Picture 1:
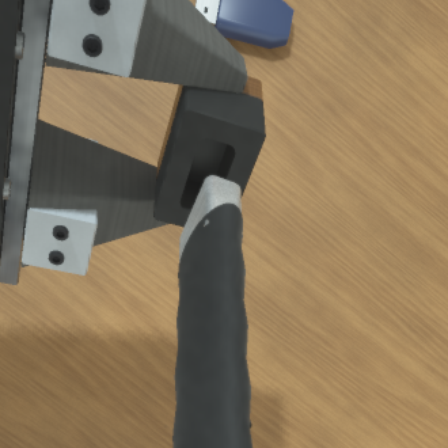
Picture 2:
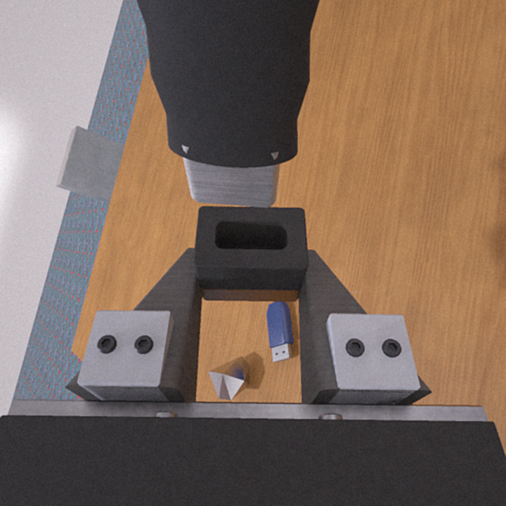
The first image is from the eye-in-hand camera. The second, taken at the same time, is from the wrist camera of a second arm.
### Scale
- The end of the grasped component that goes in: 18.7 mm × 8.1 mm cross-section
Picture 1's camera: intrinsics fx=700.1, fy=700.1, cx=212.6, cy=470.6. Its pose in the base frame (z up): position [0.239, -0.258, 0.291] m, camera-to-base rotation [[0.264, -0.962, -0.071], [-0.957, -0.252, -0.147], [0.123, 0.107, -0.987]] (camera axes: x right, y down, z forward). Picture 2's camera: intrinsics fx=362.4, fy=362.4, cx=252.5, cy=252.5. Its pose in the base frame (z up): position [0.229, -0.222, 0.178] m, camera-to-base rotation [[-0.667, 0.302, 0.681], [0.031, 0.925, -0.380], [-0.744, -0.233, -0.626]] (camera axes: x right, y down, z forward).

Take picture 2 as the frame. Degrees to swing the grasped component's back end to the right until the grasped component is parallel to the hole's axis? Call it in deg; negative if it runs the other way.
0
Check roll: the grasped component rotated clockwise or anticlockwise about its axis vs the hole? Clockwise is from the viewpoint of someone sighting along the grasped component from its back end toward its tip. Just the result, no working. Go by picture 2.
Clockwise
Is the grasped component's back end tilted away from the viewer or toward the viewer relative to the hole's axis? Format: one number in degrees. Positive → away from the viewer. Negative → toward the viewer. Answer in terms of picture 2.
0
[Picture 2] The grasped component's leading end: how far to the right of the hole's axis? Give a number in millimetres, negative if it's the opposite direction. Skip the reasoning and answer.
-3.9
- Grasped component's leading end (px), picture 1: (209,213)
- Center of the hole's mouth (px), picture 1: (206,178)
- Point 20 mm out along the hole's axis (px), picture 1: (206,231)
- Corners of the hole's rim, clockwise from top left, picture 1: (200,135), (238,147), (212,217), (177,207)
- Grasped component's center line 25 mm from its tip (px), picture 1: (209,290)
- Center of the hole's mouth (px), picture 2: (251,235)
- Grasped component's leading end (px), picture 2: (234,191)
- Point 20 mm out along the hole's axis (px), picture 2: (252,186)
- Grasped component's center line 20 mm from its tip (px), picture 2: (231,117)
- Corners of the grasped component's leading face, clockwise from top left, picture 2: (197,175), (275,181), (273,208), (192,202)
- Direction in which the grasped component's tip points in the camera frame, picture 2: [-0.02, 0.50, 0.87]
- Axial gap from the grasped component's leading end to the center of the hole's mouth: 19.0 mm
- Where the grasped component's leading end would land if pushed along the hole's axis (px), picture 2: (236,236)
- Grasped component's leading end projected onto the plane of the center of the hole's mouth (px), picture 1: (209,163)
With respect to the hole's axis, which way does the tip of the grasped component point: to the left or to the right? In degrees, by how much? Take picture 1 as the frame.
0 degrees
